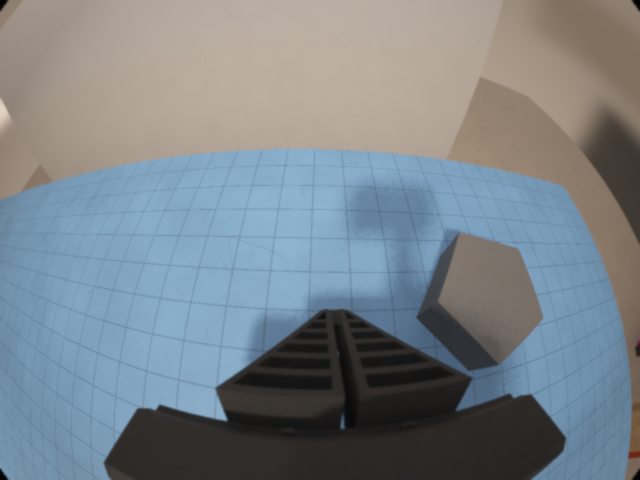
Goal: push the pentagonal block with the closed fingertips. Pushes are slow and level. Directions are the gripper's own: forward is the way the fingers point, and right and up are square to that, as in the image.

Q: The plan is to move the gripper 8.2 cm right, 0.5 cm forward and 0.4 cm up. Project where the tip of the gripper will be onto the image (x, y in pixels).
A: (462, 305)

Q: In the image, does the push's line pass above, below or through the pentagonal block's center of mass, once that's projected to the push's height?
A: Through it

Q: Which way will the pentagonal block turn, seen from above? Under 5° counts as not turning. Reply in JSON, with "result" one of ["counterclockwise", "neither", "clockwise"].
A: {"result": "neither"}
